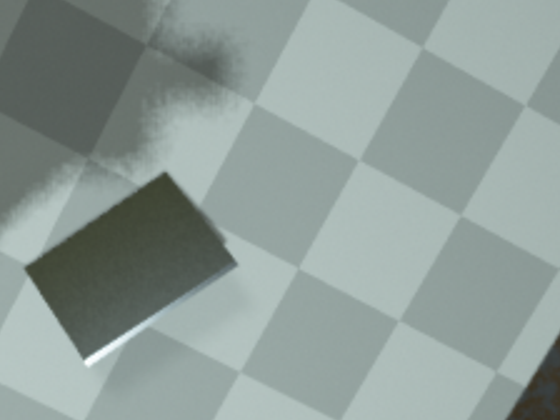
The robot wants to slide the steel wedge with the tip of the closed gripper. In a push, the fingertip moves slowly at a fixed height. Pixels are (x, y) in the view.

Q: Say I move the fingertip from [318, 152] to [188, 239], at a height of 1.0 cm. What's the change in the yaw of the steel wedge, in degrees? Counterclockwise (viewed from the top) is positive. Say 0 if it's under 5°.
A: 0
